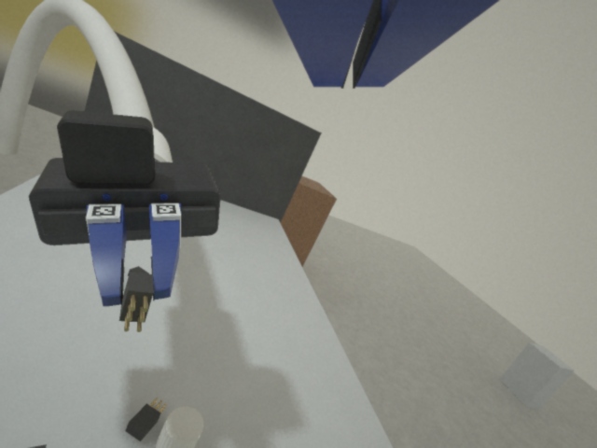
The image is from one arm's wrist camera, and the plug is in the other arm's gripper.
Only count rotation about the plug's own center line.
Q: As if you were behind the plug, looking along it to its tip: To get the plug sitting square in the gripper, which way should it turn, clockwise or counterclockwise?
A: clockwise
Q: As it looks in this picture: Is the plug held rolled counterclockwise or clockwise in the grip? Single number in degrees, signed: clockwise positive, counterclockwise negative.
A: 16.3
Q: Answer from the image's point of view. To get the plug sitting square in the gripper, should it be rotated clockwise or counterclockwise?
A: counterclockwise
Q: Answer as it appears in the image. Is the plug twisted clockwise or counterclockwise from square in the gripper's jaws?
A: clockwise
